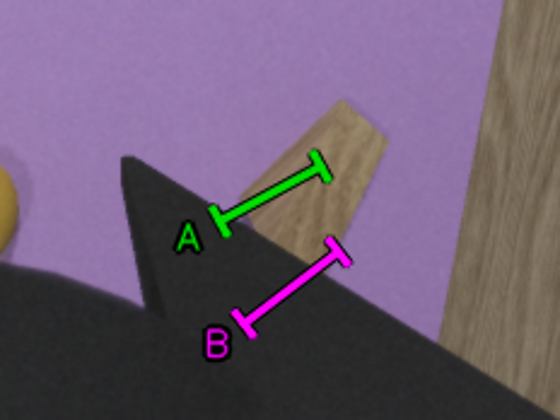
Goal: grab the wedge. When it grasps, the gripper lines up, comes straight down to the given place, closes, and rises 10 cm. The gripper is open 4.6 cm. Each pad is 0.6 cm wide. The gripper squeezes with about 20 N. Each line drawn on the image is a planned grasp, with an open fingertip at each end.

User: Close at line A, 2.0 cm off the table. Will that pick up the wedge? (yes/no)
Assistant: no
